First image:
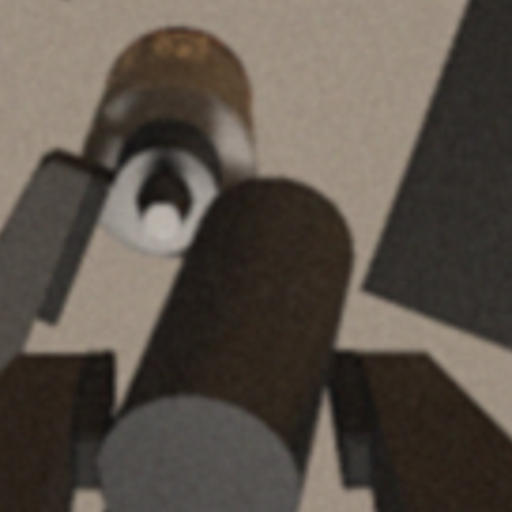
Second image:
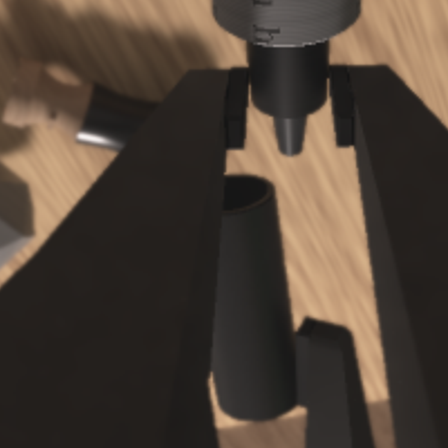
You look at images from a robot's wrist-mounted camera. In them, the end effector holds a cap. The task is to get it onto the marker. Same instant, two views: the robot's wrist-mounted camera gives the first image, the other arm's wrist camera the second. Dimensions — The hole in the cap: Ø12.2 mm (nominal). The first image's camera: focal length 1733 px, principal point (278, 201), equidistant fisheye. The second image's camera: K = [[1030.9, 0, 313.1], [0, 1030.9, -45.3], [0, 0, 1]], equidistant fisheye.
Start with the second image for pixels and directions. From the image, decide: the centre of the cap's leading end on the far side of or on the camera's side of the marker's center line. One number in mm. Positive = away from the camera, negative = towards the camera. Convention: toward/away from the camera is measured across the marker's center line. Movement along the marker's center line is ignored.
5
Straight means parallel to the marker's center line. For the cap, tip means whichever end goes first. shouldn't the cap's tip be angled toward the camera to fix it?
yes
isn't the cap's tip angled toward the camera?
no
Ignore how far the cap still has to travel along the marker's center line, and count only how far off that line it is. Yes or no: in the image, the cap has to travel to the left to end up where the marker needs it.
No
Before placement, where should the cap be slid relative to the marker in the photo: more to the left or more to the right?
It should be slid more to the right.
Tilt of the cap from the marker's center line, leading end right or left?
left
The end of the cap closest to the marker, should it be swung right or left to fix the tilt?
It should be swung right.
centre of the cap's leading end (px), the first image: (274, 249)
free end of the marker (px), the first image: (161, 222)
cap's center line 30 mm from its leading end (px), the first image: (218, 424)
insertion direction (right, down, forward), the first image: [-0.03, -0.23, 0.97]
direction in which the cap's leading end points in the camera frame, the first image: [0.14, -0.40, 0.90]
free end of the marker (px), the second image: (290, 149)
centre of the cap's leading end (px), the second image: (227, 192)
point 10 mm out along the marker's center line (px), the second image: (292, 203)
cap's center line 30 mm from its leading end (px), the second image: (253, 355)
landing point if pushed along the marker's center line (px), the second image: (223, 133)
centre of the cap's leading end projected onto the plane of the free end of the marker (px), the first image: (271, 219)
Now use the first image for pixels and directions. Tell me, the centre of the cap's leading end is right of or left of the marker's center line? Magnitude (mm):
right, 10 mm
